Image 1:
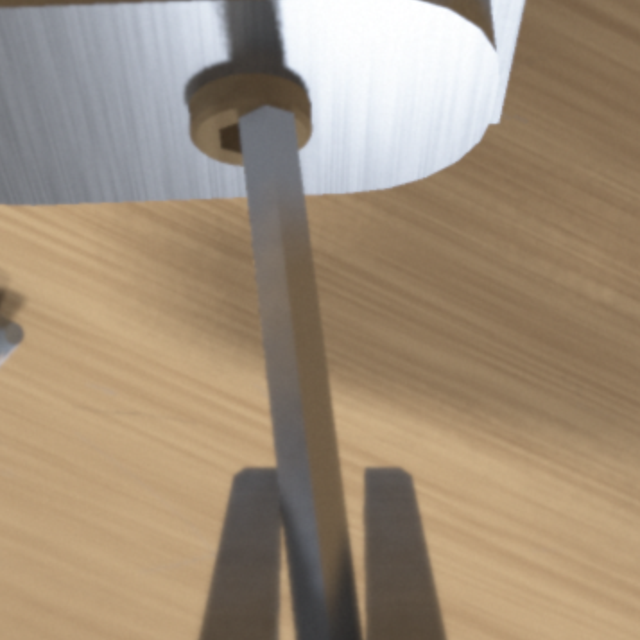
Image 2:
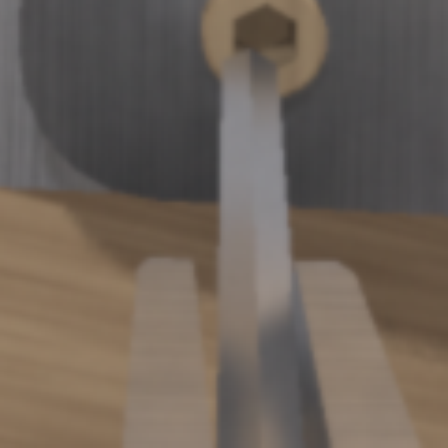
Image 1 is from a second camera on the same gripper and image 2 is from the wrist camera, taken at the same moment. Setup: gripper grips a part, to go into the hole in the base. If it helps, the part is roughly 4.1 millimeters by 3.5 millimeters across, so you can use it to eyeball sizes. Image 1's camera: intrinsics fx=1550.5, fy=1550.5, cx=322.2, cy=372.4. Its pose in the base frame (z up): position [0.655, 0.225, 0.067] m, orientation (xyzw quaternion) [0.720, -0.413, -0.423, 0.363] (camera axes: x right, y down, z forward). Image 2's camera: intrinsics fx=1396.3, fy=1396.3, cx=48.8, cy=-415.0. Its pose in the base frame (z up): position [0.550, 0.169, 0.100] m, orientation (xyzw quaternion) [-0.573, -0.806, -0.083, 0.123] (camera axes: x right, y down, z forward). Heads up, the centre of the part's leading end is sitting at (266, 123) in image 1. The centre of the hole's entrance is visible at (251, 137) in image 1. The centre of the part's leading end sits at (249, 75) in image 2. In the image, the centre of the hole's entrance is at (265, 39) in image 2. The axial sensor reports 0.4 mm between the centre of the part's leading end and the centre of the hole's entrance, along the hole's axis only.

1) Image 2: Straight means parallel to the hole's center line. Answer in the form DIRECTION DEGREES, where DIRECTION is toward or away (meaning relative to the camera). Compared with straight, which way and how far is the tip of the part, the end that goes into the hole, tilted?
toward 7
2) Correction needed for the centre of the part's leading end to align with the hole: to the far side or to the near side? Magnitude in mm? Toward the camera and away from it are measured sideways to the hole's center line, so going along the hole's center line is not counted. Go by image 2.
near side, 1.9 mm
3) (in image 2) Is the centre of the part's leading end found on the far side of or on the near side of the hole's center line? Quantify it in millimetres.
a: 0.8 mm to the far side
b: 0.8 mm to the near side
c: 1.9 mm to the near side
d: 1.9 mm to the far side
d
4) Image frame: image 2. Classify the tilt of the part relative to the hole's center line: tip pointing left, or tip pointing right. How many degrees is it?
right, 5°
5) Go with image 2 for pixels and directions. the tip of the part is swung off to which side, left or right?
right
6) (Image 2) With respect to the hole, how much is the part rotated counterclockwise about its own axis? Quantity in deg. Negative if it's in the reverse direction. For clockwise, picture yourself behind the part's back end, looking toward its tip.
1
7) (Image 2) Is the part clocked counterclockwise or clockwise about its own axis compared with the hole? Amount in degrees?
counterclockwise, 1°
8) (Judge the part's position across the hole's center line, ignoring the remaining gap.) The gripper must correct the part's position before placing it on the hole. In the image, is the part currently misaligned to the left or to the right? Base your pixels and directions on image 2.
To the left
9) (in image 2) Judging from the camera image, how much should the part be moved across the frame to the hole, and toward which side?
1.6 mm toward the right
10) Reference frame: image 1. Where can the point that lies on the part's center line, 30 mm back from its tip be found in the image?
(317, 543)
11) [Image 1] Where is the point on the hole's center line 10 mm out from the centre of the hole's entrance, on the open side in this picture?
(256, 272)
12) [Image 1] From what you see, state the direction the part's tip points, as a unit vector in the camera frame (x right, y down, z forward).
[-0.11, -0.85, 0.51]
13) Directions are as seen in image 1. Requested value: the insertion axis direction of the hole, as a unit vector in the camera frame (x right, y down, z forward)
[-0.05, -0.92, 0.39]
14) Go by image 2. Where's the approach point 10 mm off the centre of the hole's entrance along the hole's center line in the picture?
(280, 91)
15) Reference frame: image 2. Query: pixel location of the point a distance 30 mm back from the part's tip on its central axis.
(257, 388)
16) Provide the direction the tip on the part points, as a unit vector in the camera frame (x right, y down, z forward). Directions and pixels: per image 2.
[0.13, -0.12, 0.98]
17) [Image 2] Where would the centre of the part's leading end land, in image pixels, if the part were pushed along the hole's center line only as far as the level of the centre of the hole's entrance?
(248, 73)
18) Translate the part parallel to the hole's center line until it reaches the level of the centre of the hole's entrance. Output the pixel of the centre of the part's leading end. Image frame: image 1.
(266, 118)
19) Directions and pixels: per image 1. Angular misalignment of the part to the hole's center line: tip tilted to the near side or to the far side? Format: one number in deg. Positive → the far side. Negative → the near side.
8
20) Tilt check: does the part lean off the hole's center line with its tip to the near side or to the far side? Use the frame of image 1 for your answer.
far side
